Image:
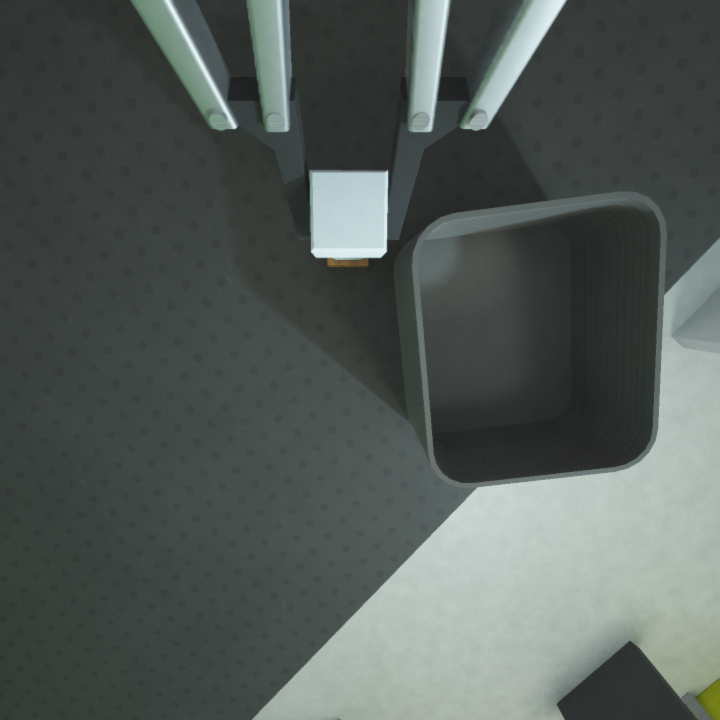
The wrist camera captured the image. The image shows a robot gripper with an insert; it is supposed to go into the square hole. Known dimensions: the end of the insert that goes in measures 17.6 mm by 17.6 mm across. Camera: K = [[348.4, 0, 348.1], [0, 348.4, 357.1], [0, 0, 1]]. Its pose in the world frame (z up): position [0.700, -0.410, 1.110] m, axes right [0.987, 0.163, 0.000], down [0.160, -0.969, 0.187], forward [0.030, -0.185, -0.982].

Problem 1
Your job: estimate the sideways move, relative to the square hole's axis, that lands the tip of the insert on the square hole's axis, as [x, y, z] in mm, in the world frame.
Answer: [-0.1, 0.0, 0.0]
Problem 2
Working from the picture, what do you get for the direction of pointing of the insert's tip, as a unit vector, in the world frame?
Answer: [-0.01, 0.00, -1.00]
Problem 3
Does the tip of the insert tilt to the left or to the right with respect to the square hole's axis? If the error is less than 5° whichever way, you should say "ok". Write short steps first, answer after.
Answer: Tip at [348, 242]
50 mm back along its center line: [348, 224]
If it were straight, that would be at [347, 224]
The difference has a component of 0.7 px to the right
At about 2.63 px/mm, that's 0.7 / 2.63 = 0.3 mm
Its top leans asin(0.3 / 50) = 0° that way
Answer: ok
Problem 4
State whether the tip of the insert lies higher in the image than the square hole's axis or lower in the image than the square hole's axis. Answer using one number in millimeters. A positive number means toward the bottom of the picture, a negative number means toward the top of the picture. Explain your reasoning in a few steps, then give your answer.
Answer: Tip at [348, 242], square hole at [347, 243]
Gap along the axis ≈ 3.5 mm
Pushed straight in, it lands at [348, 243]
Its miss has a component of 0.0 px toward the bottom of the picture
Scale that way ≈ 1.96 px/mm
Offset = 0.0 / 1.96 = 0.0 mm
Answer: 0.0
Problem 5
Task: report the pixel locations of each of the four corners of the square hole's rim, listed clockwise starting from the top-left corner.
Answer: [330, 225], [364, 225], [364, 260], [331, 260]
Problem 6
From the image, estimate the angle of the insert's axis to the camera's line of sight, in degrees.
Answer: 8°
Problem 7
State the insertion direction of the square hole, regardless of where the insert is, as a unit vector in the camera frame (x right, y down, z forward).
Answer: [0.00, -0.19, 0.98]
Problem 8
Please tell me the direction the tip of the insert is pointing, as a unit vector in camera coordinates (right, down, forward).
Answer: [-0.01, -0.19, 0.98]
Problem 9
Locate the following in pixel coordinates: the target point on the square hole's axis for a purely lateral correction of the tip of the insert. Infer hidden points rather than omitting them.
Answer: [347, 242]
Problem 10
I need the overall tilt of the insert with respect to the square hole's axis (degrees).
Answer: 0°
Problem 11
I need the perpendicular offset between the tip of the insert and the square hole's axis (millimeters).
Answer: 0.1 mm
